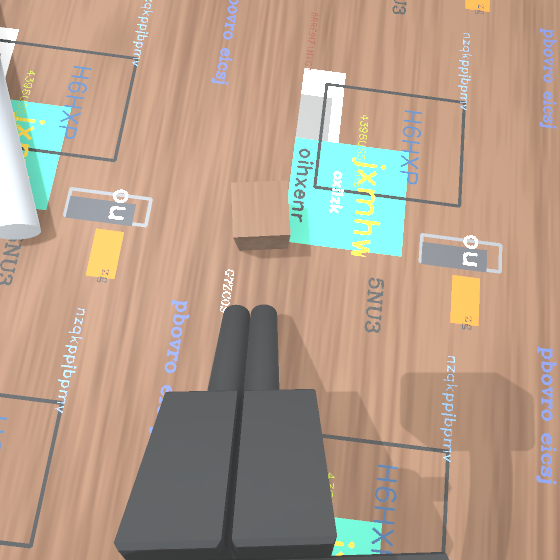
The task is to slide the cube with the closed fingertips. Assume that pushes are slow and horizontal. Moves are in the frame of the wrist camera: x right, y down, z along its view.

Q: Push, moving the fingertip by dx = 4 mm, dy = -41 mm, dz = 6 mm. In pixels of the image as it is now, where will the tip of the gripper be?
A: (261, 233)

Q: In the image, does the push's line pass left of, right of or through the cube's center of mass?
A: Through it

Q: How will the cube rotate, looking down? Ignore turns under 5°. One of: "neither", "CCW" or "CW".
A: neither
